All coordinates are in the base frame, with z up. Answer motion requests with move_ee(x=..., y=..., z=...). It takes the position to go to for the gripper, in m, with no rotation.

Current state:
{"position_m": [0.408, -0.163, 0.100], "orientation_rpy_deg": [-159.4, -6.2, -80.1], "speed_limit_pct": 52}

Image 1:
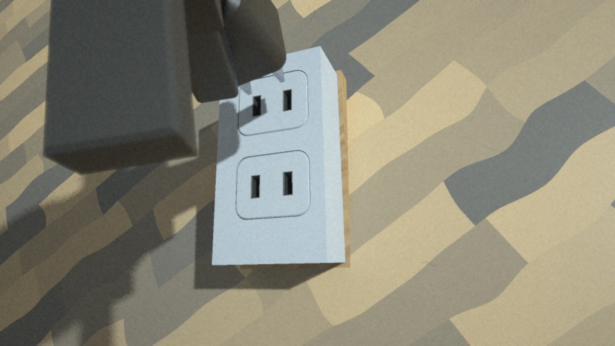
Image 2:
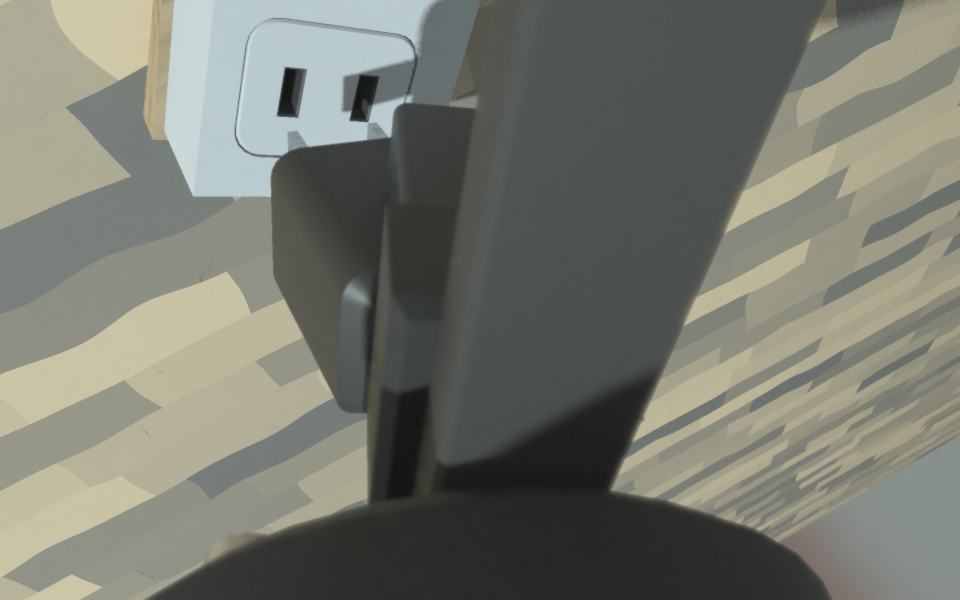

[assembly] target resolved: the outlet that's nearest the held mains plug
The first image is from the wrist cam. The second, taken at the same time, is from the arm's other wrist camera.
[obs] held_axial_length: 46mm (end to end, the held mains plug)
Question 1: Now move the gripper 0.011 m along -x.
move_ee(x=0.397, y=-0.163, z=0.100)
